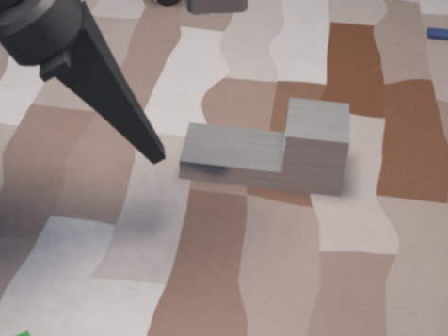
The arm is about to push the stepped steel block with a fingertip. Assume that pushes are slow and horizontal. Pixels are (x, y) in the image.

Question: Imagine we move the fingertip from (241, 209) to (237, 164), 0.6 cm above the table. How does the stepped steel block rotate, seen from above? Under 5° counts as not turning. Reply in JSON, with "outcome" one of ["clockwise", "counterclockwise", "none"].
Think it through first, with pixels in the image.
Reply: In the image, it goes mostly up.
The center of mass is at (284, 149). Projected to the push's height, it's at (282, 163).
The push's line passes left of the center of mass.
Pushing up, left of the center of mass, turns it clockwise.
Answer: {"outcome": "clockwise"}
